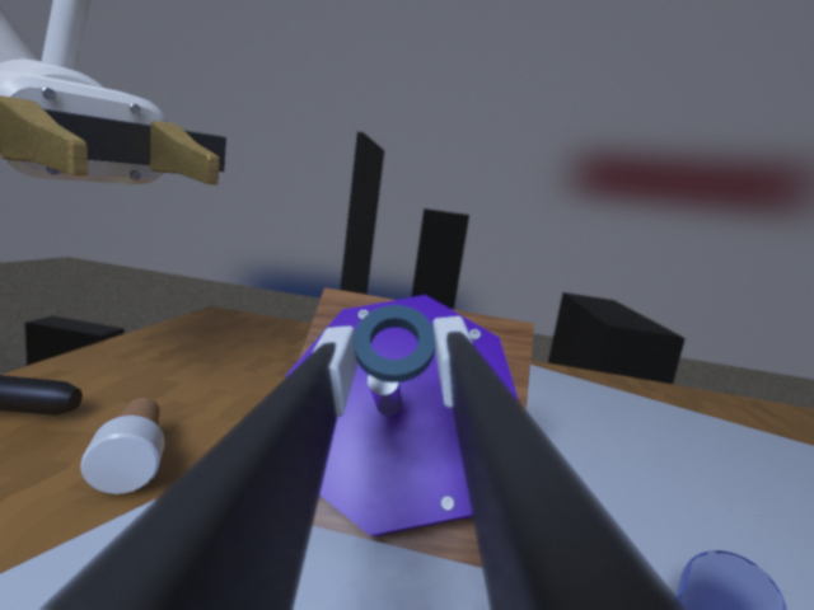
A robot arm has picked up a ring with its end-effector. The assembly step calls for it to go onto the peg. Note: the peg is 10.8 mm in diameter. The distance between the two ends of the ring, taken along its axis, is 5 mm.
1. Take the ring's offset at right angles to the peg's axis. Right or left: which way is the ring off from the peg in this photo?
It's off to the right.
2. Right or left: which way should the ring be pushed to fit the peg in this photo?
It should be pushed to the left.
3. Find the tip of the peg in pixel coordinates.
(383, 380)
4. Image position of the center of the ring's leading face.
(394, 347)
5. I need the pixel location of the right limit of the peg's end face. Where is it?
(398, 376)
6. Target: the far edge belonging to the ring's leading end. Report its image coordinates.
(387, 315)
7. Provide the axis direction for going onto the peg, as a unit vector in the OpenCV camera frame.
[0.04, 0.49, 0.87]
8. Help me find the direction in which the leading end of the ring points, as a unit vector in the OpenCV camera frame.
[0.00, 0.60, 0.80]
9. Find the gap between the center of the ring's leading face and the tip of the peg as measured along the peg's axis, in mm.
25.4 mm
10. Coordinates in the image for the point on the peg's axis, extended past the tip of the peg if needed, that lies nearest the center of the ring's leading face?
(375, 350)
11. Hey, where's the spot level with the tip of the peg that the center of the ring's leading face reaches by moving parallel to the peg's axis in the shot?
(399, 376)
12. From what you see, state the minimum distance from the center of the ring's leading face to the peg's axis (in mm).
5.9 mm
